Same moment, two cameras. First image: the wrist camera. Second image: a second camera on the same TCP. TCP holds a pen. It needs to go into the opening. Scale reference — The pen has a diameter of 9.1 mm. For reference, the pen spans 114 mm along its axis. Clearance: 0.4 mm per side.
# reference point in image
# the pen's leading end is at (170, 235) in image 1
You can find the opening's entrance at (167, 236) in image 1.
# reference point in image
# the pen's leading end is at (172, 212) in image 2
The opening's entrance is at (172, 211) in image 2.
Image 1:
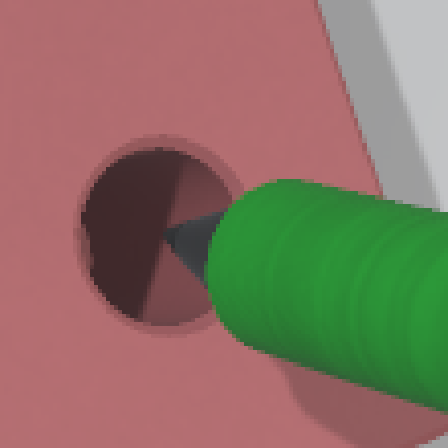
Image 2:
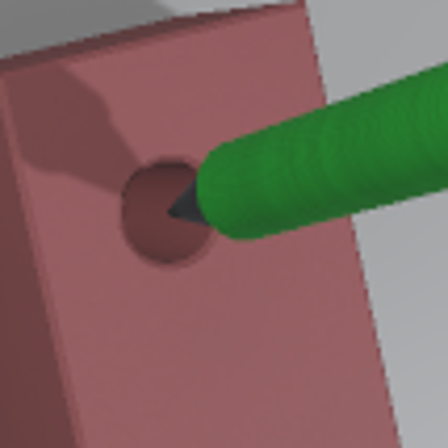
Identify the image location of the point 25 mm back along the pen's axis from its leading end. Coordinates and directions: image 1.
(383, 294)
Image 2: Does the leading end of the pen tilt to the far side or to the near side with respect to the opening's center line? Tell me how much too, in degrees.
0 degrees
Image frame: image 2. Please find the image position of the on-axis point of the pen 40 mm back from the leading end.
(395, 142)
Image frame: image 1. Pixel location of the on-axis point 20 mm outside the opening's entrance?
(335, 211)
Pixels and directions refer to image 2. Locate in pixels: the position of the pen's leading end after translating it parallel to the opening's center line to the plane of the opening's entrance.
(171, 212)
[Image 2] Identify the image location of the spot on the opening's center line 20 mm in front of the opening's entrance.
(268, 220)
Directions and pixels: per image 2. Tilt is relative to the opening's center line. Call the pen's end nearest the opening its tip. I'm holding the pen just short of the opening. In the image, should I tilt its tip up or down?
Up
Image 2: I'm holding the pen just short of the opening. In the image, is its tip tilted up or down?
Down
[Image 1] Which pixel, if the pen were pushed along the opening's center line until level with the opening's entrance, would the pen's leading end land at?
(169, 235)
